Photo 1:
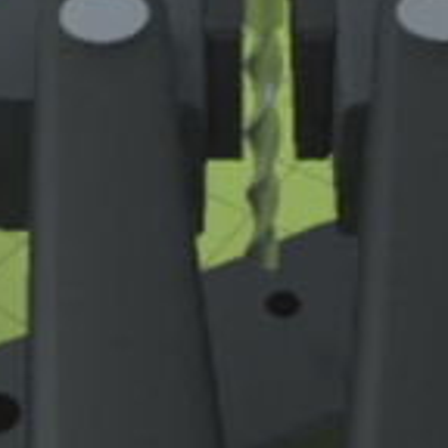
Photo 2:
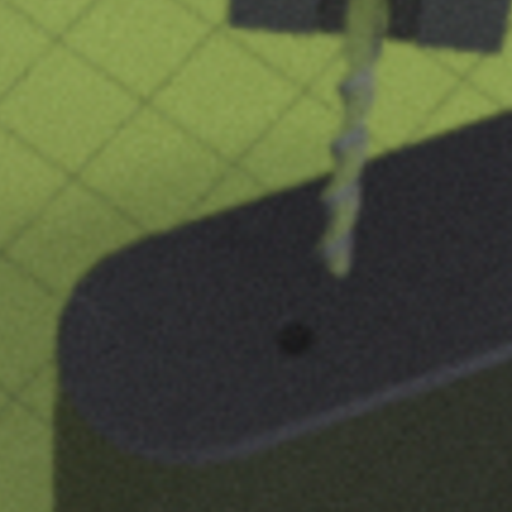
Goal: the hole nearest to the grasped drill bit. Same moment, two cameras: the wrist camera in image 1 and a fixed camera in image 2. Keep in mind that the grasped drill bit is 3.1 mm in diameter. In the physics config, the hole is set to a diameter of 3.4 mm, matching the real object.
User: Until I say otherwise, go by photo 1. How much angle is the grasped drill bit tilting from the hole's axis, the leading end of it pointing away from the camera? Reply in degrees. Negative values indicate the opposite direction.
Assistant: 0

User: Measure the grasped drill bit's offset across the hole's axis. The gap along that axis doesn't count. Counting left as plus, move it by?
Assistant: -2.1 mm

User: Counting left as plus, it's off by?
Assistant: 2.1 mm

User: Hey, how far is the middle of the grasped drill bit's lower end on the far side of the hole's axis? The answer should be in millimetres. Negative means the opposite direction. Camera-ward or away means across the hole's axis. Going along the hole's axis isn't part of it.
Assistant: -2.0
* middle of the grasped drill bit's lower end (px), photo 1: [261, 261]
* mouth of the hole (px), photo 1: [283, 303]
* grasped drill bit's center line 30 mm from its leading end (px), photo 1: [263, 14]
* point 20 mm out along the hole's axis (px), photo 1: [287, 166]
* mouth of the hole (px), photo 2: [294, 337]
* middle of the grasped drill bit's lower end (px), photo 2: [331, 262]
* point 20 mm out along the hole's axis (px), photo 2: [311, 207]
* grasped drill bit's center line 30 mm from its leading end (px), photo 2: [361, 46]
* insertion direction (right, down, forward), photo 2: [-0.02, 0.34, 0.94]
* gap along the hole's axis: 9.1 mm
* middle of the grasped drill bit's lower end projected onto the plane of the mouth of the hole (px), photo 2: [322, 320]
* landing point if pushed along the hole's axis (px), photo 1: [260, 319]
